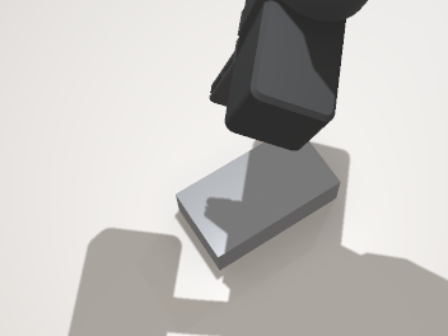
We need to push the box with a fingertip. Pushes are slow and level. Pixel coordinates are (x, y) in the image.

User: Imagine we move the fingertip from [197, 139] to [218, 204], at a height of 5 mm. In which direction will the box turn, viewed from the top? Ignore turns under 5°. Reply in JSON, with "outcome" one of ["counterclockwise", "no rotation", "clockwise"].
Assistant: {"outcome": "counterclockwise"}

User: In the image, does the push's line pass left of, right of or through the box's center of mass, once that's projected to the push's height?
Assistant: Left of it

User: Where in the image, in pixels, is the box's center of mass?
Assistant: [258, 196]

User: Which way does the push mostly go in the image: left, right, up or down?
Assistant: down
